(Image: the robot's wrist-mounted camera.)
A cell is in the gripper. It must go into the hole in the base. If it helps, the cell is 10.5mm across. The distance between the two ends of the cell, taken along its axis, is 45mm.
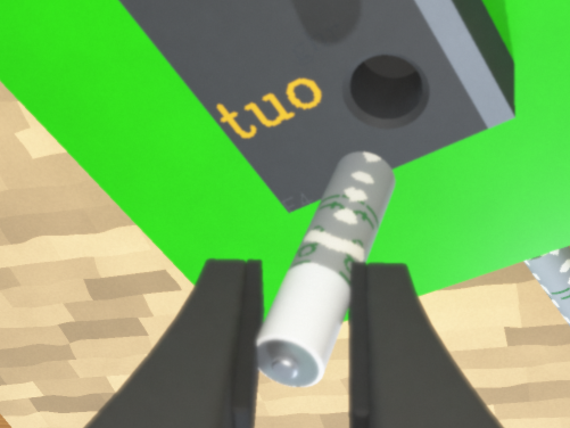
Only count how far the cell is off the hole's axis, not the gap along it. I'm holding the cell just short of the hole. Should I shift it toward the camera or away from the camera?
I should shift it toward the camera.
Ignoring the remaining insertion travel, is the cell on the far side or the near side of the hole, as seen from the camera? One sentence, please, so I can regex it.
It is on the far side.
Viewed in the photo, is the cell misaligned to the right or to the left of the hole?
Left
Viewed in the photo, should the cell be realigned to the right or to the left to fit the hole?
Right
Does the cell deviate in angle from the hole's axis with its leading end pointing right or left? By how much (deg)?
right, 8°
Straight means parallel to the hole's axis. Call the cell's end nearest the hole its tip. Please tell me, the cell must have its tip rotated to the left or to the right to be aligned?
To the left.
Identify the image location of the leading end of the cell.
[365, 176]
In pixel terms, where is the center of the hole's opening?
[385, 91]
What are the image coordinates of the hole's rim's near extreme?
[391, 59]
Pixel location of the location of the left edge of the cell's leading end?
[337, 168]
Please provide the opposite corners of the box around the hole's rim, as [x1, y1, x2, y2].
[349, 58, 422, 122]
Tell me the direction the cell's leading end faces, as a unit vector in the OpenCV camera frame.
[0.28, -0.69, 0.66]
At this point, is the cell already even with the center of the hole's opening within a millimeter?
no
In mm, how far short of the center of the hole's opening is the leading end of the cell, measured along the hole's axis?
12.1 mm
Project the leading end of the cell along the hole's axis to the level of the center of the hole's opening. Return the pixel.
[373, 135]
